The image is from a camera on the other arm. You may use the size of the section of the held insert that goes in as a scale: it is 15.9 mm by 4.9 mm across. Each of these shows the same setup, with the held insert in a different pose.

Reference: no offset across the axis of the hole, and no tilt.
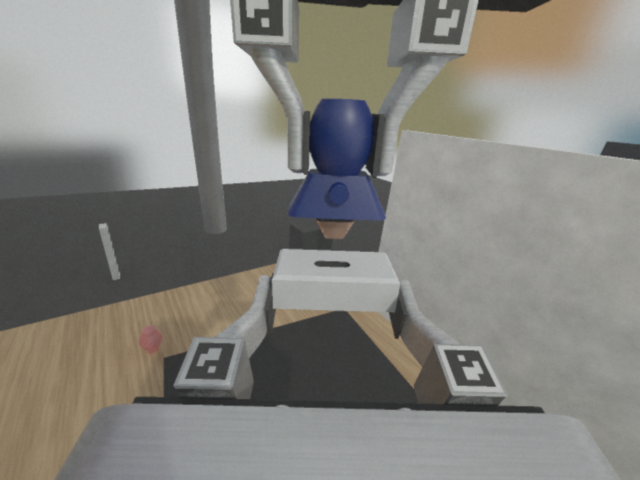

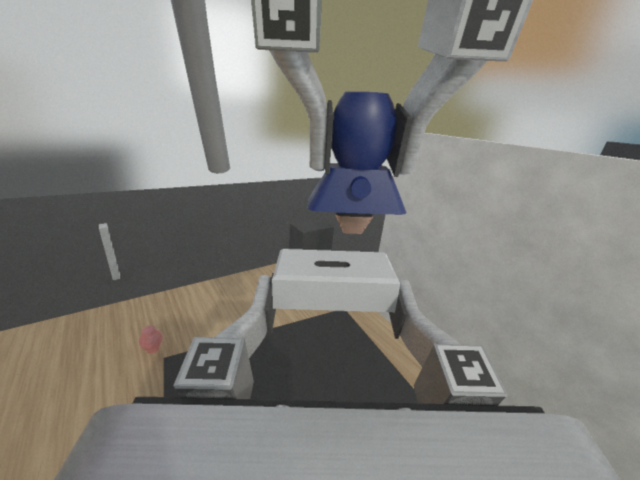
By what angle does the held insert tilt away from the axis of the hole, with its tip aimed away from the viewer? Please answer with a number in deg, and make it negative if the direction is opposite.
0

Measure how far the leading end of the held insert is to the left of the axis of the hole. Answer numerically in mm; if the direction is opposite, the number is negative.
-8

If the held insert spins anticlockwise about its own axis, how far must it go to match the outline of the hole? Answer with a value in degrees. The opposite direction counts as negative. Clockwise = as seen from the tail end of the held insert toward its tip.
0

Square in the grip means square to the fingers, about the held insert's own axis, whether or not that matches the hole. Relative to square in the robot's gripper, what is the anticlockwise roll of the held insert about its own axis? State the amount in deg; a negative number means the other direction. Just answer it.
0
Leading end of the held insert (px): (352, 232)
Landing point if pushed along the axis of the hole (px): (349, 264)

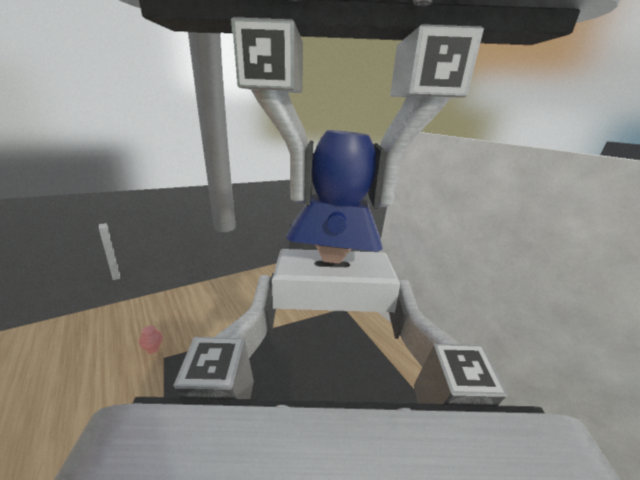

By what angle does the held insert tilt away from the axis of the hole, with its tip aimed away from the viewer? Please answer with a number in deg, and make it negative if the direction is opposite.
+1

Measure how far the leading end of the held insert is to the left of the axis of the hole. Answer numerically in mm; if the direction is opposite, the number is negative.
0

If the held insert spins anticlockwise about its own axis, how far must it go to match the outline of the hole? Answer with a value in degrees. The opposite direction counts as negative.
+5

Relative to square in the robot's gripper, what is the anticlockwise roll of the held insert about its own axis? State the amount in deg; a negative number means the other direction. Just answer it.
-3
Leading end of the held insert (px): (331, 261)
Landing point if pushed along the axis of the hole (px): (331, 266)

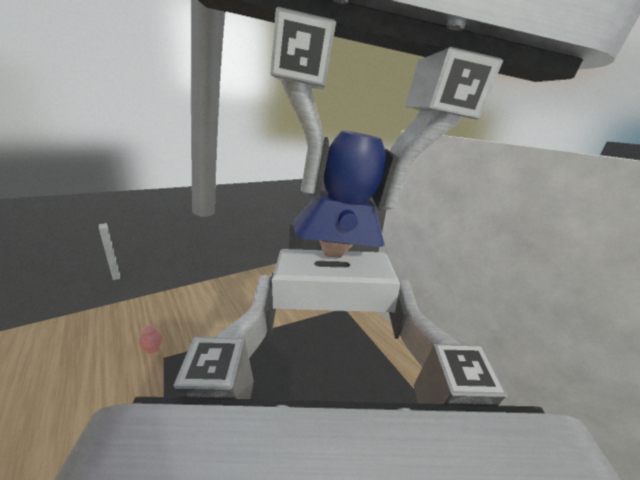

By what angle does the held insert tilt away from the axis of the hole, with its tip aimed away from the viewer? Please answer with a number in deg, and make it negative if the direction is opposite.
+1

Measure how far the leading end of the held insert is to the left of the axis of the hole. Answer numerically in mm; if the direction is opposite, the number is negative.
0

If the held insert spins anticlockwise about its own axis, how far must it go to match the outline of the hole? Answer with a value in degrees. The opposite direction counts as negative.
-7

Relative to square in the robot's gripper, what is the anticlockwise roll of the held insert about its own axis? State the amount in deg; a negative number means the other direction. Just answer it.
+7
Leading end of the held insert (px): (333, 255)
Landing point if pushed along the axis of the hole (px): (332, 260)
